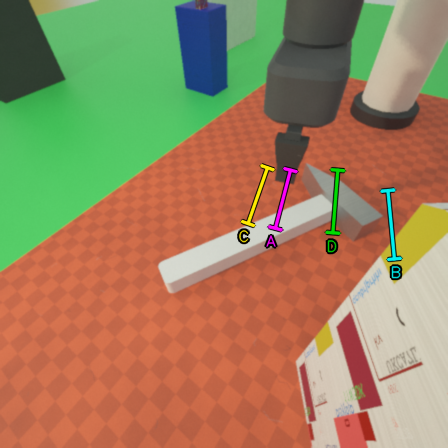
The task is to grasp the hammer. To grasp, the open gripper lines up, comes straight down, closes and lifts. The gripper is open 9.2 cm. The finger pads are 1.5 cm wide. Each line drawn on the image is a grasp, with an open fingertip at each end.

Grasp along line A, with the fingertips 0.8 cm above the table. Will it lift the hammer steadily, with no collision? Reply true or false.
false
